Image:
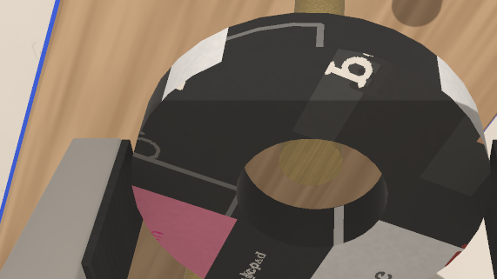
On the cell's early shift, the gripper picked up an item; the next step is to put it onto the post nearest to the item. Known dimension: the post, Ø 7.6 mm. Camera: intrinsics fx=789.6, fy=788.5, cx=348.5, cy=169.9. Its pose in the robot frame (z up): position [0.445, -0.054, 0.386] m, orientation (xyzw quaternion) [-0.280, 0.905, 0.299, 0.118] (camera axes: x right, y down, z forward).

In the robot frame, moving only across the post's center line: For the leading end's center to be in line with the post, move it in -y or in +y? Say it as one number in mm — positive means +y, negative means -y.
1

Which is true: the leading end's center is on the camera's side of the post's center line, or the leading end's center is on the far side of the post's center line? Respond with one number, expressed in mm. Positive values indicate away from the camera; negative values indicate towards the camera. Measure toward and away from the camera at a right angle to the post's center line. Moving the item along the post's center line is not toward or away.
-1

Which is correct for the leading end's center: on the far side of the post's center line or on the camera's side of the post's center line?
camera's side

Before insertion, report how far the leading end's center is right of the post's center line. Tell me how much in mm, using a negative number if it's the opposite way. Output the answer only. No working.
0

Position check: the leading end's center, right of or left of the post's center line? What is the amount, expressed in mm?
0 mm

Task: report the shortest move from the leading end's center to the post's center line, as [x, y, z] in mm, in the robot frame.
[0.0, 0.9, 0.0]

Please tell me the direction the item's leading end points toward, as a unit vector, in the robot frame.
[0.42, 0.00, -0.91]

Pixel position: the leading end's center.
(313, 158)

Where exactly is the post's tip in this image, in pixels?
(310, 162)

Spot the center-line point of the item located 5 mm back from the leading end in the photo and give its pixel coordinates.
(312, 187)

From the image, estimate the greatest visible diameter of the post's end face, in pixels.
64 px

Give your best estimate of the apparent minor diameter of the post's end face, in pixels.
47 px

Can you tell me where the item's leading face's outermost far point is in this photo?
(307, 268)

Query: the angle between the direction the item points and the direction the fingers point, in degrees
0.0°

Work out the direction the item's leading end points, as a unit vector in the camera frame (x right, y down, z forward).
[0.00, -0.67, 0.74]

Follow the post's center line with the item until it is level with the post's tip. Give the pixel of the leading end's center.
(314, 157)
